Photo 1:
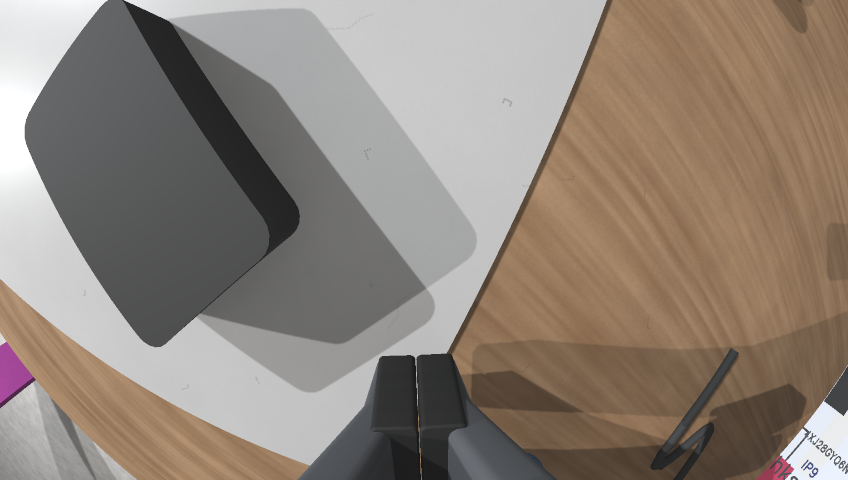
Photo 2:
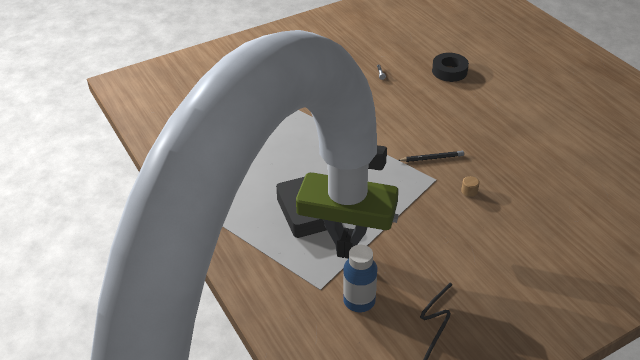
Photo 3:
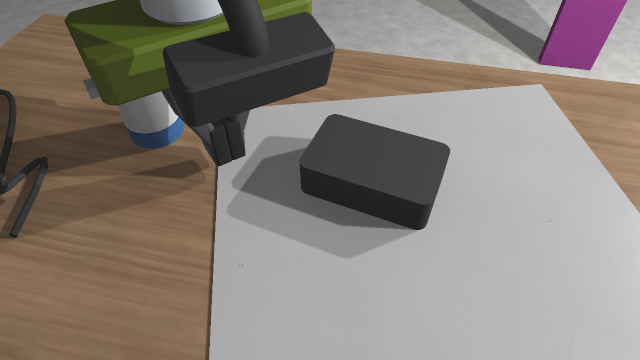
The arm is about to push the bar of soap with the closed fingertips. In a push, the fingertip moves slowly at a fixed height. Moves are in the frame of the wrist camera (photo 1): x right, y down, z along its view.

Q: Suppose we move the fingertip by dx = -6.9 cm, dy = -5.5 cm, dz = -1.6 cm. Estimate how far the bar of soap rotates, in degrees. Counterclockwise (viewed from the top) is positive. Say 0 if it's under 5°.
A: 0
